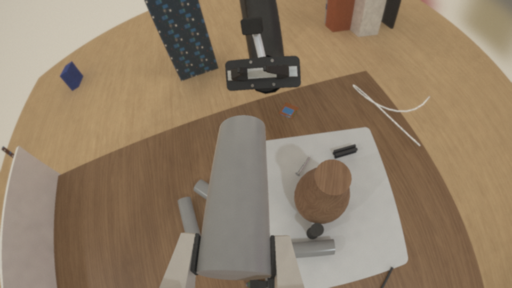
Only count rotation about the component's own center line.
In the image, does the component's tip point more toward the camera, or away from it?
Away
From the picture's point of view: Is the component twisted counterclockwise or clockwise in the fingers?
Counterclockwise
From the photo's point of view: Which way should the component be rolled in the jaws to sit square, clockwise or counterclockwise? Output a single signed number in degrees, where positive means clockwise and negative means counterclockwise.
6
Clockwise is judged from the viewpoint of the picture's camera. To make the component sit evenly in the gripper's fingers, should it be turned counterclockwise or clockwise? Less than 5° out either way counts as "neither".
Clockwise
